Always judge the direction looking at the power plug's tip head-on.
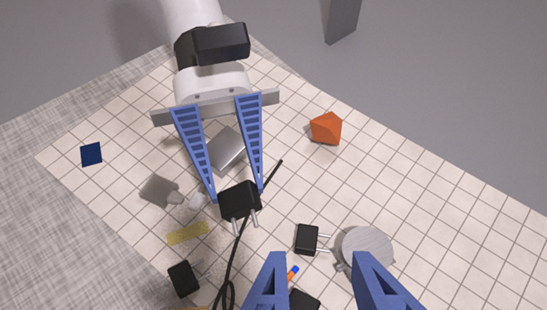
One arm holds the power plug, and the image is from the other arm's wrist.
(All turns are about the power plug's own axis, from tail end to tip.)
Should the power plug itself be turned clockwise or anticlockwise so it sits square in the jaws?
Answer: clockwise
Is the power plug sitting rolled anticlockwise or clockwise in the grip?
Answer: anticlockwise
